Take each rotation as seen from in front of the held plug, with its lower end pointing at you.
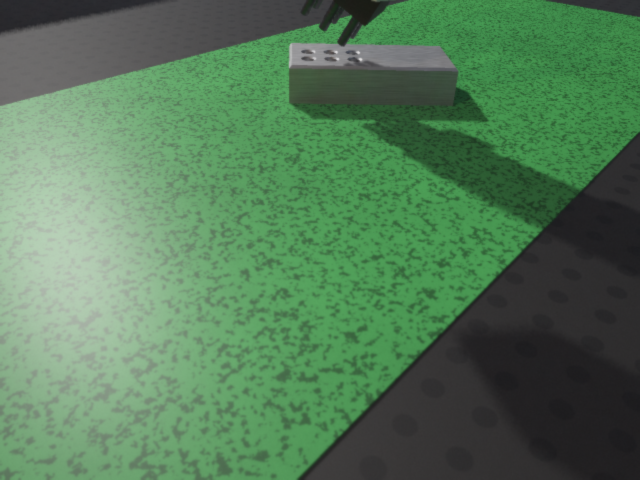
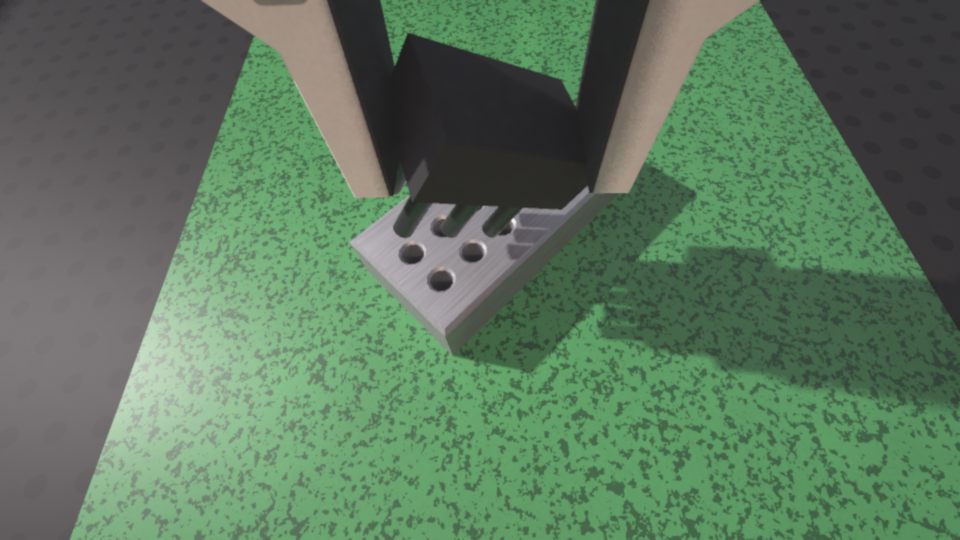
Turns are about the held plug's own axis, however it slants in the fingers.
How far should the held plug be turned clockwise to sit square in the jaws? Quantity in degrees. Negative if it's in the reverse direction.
-20
